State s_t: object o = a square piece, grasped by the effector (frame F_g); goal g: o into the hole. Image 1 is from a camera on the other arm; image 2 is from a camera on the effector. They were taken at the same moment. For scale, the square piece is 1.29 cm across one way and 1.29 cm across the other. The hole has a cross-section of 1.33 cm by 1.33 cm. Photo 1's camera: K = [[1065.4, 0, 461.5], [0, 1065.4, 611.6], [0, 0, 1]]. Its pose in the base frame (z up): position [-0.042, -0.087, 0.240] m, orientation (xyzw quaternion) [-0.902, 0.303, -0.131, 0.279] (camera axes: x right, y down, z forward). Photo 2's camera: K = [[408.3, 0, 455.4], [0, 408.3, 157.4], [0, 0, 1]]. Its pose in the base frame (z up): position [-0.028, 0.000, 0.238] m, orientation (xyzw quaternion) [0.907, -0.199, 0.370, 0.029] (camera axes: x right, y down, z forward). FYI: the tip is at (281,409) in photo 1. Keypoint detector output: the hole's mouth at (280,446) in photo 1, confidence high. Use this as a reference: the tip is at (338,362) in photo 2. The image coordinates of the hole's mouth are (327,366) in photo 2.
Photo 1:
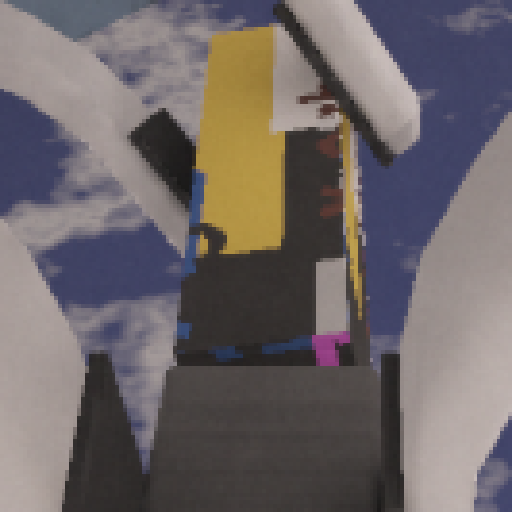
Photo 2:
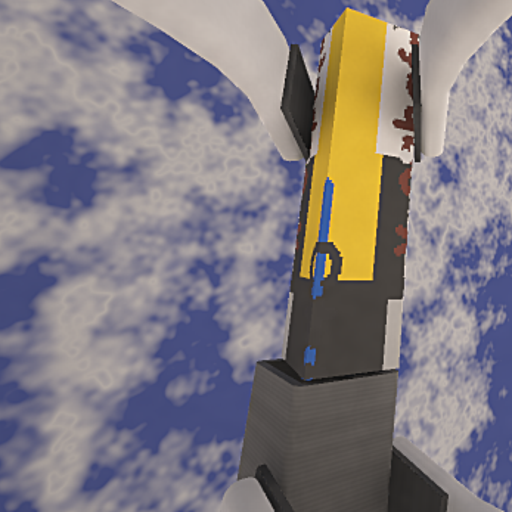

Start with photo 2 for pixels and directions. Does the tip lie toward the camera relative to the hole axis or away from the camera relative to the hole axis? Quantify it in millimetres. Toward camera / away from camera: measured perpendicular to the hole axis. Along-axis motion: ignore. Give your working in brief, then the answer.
Photo 2: tip at (338,362), hole at (327,366)
Photo 1: tip at (281,409), hole at (280,446)
Let g be the gap along the axis, d the offset away from photo 2's camera, and s the offset to the right in photo 2
s ≈ 1.5 mm
In photo 2 it looks 0.5 mm out along the axis: 0.98 g + 0.21 d = 0.5
In photo 1 it looks 2.8 mm out along the axis: 0.67 g - 0.6 d + 0.43 s = 2.8
Solving: g = 1.0 mm, d = -2.4 mm
So: Toward, 2.4 mm
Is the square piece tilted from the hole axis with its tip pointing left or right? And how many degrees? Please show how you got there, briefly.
Tip at (338,362)
50 mm back along its center line: (369,46)
If it were straight, that would be at (375,50)
The difference has a component of 6.4 px left
At about 5.92 px/mm, that's 6.4 / 5.92 = 1.1 mm
Its rear end leans asin(1.1 / 50) = 1° that way, so its tip points right
So: Right, 1 degree
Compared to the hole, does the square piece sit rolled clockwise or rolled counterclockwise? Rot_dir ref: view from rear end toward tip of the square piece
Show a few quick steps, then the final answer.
Across its tip, its midline runs from (291,367) to (379,357)
Matched to the hole, that would run from (293,369) to (376,356)
So it's rolled about 8° clockwise
So: Clockwise
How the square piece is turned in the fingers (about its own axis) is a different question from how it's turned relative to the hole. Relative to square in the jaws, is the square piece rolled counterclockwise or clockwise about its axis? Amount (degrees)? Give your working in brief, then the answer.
Across its tip, its midline runs from (291,367) to (379,357)
Square in the fingers, that would run from (292,361) to (383,362)
So it's rolled about 28° counterclockwise
So: Counterclockwise, 28 degrees
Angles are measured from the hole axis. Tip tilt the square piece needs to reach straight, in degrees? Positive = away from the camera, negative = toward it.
-2°
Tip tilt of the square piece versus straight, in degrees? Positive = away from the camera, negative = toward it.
+2°
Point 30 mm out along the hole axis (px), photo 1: (295,234)
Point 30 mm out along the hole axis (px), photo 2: (351,169)
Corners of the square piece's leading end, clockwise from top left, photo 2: (281,356), (363,348), (398,368), (304,380)
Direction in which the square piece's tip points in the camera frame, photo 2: [-0.04, 0.97, -0.23]
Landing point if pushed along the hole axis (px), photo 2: (337,370)
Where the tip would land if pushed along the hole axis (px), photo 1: (280,418)
